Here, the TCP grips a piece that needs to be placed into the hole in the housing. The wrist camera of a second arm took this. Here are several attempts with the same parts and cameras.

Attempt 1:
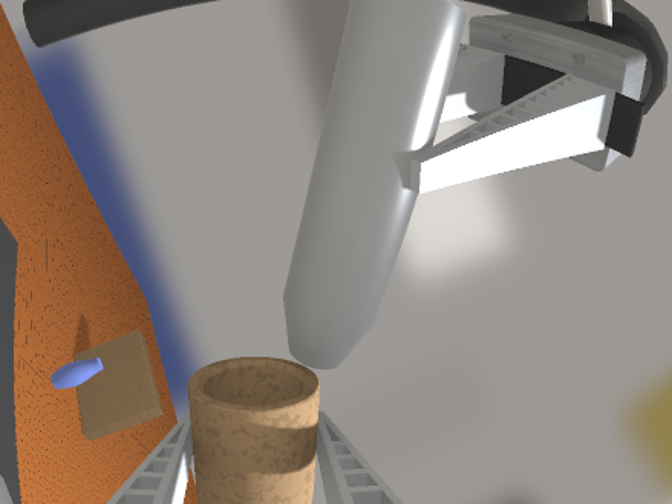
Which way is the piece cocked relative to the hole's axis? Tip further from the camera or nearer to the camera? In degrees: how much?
13 degrees further

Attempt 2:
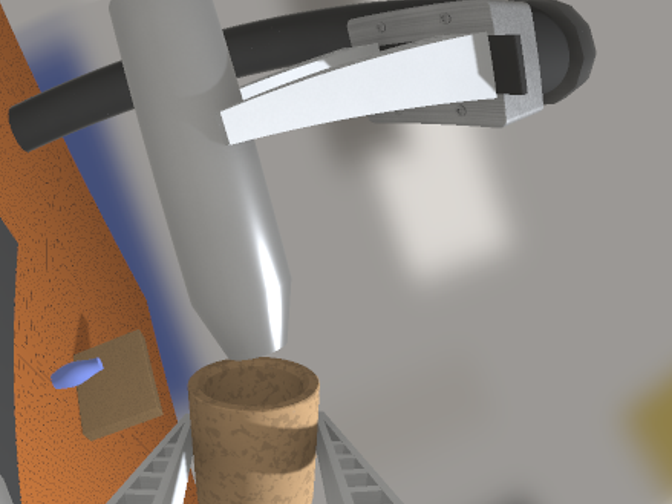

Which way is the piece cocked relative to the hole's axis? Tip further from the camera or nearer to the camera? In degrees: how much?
4 degrees nearer

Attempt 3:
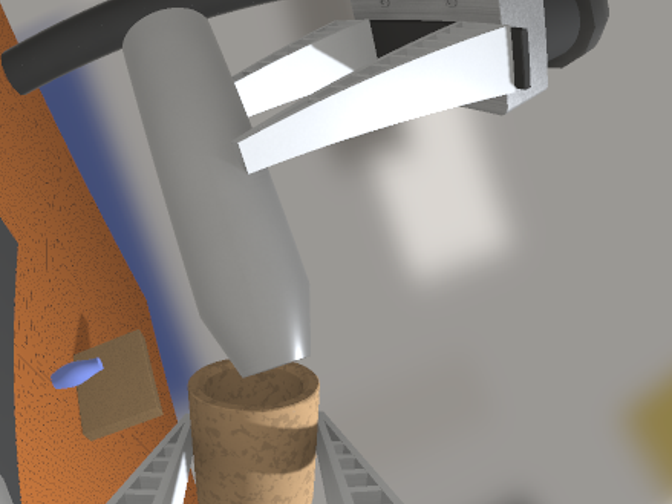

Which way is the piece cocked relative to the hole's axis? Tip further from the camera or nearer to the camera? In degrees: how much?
24 degrees nearer

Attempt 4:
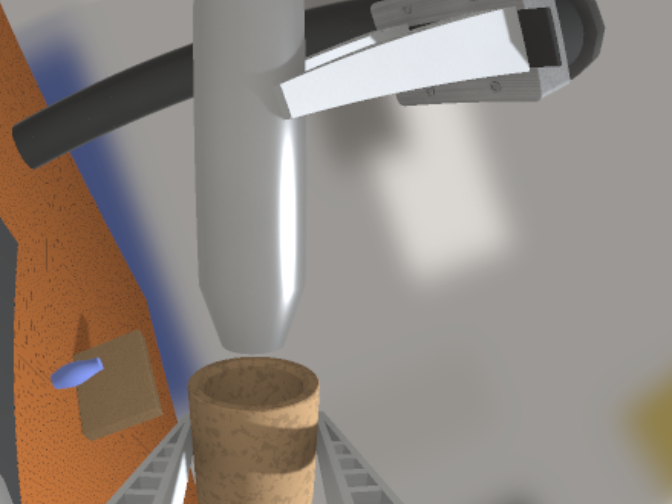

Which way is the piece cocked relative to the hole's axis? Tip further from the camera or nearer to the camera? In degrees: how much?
0 degrees

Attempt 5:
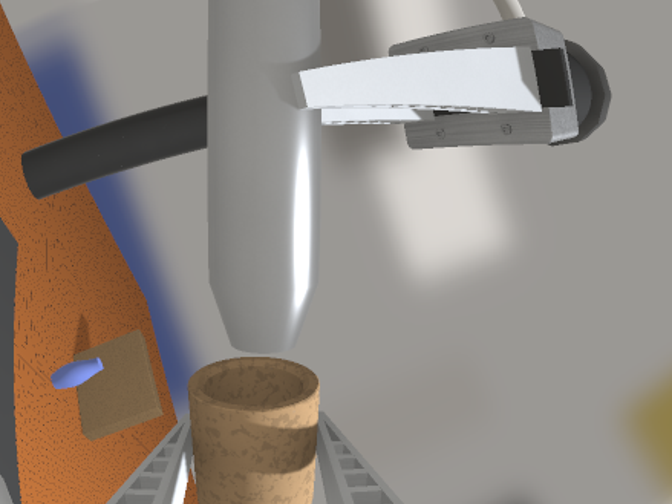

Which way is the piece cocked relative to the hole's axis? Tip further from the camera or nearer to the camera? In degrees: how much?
2 degrees nearer

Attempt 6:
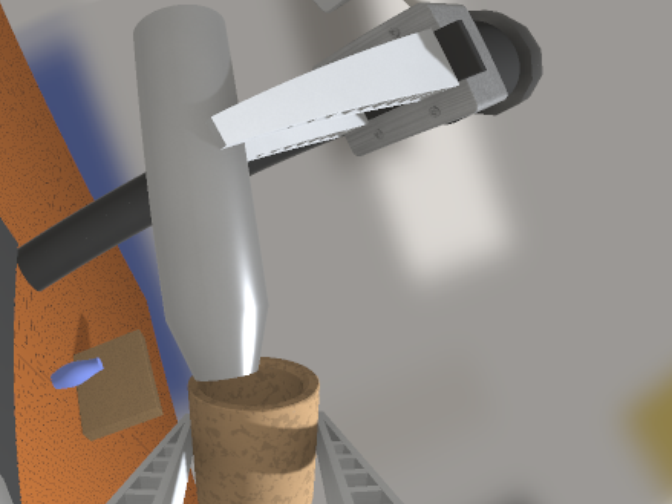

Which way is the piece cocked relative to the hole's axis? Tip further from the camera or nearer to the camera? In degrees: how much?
15 degrees nearer

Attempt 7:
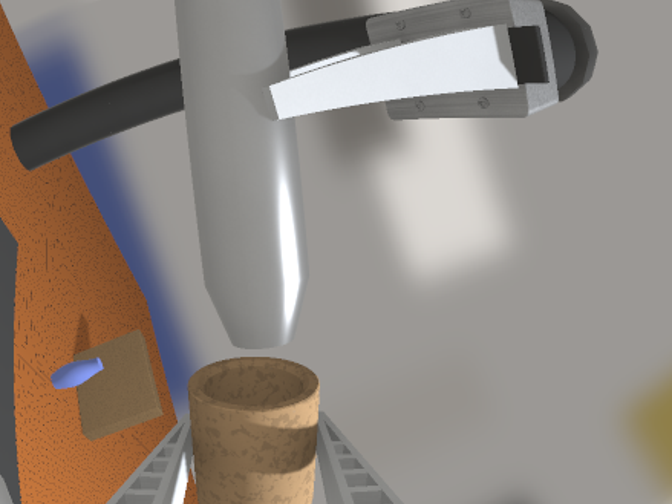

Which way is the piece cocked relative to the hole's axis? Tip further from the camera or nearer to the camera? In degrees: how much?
3 degrees nearer

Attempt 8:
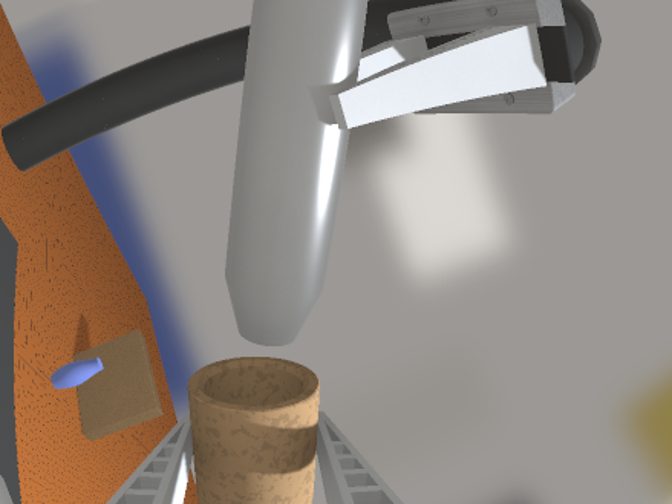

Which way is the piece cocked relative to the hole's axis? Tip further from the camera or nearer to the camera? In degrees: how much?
9 degrees further
